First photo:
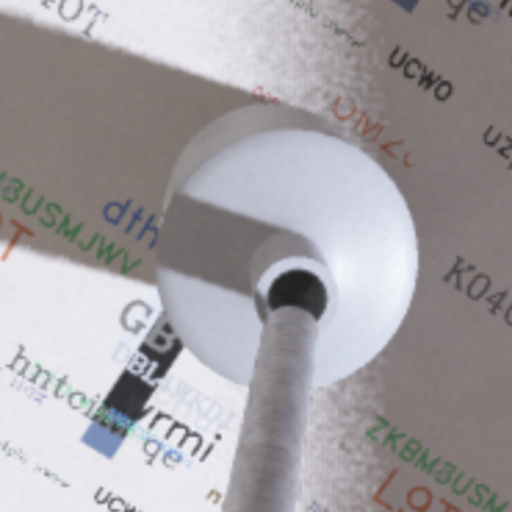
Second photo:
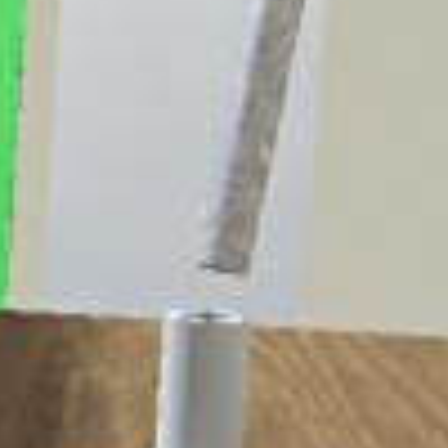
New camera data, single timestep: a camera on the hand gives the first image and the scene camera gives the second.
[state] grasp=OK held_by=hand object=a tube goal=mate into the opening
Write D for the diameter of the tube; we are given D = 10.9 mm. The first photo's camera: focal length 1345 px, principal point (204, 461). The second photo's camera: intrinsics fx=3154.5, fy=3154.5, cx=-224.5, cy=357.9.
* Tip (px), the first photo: (290, 332)
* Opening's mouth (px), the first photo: (297, 299)
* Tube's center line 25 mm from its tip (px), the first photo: (280, 390)
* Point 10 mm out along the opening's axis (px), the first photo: (300, 310)
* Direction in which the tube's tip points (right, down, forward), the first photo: [0.13, -0.49, 0.86]
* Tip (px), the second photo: (220, 269)
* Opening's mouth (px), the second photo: (208, 315)
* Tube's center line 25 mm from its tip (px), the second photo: (246, 146)
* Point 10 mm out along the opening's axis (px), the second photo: (211, 265)
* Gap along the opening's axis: 8.7 mm
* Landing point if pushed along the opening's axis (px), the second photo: (217, 313)
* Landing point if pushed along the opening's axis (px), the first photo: (287, 322)
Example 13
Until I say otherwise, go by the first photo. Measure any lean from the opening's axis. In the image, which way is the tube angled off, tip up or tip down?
Tip up
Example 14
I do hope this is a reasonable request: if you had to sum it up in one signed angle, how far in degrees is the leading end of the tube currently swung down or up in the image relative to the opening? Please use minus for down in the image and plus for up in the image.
+11°
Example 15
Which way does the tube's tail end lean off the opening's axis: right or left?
Left
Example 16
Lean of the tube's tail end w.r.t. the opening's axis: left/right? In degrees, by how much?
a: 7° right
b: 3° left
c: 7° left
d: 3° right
c
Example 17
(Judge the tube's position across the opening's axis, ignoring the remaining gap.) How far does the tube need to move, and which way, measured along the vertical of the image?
4.7 mm toward the top
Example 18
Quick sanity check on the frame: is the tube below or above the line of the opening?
Below
